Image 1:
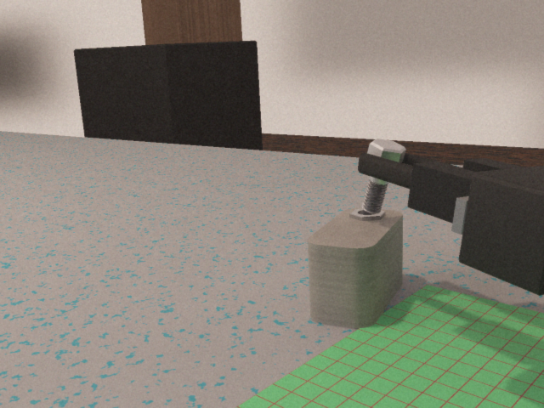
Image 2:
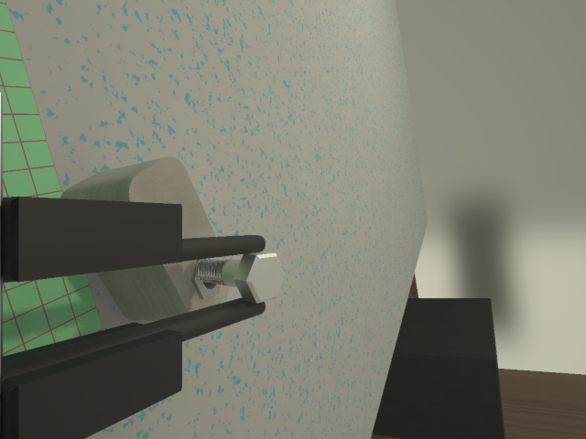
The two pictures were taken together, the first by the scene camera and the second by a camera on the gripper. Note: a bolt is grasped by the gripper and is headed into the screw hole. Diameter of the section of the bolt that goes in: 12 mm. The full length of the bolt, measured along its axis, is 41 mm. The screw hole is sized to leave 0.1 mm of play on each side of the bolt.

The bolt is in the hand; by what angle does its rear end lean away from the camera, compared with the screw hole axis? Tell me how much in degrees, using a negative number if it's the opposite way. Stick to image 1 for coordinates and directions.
-7.6
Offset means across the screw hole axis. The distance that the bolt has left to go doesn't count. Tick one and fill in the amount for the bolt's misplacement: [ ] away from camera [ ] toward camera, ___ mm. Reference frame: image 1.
Toward camera, 8.8 mm
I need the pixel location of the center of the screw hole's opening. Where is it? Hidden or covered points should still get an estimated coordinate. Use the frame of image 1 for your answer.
[367, 212]
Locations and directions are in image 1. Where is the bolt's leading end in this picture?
[371, 209]
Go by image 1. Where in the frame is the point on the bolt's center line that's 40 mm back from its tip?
[387, 146]
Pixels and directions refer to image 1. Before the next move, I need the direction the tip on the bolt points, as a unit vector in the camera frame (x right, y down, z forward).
[-0.17, 0.90, 0.40]
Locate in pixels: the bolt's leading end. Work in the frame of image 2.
[206, 269]
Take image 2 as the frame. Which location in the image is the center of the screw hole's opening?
[210, 276]
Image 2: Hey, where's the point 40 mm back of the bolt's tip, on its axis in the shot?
[266, 277]
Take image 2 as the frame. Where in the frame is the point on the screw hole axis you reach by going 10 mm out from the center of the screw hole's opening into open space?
[227, 276]
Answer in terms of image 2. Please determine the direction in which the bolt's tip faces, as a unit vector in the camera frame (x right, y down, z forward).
[-0.74, 0.00, 0.67]
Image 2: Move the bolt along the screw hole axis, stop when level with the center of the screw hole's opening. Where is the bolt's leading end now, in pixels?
[199, 269]
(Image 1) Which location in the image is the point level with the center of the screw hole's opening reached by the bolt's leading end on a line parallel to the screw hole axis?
[371, 216]
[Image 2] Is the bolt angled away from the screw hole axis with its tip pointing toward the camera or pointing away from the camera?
Away
